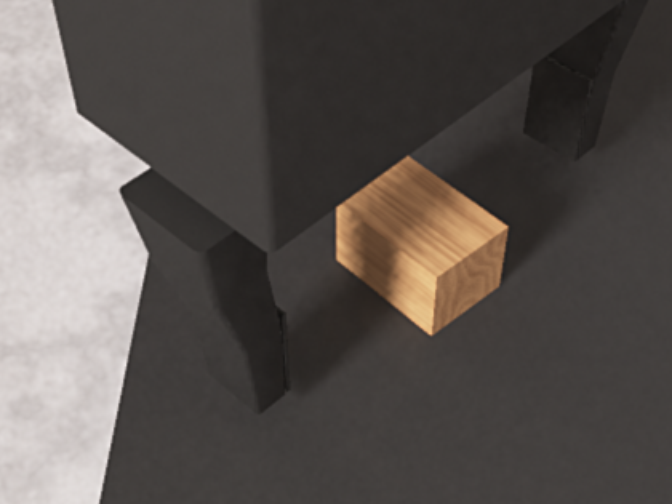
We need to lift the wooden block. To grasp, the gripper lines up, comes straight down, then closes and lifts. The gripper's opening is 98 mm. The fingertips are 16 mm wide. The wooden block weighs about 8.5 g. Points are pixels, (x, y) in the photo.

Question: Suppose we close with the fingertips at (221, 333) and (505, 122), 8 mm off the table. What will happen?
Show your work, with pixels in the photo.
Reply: Way in: clear.
The fingers overlap it by 12 mm from their tips.
Width at the pads: 22 mm
Once gripped, the pads press on it head-on.
Weight: about 8.5 g
Center of mass: (419, 244), 13 mm horizontally from the middle of where it's gripped
The pads can hold that.
Answer: It's held firmly, and lifts cleanly.
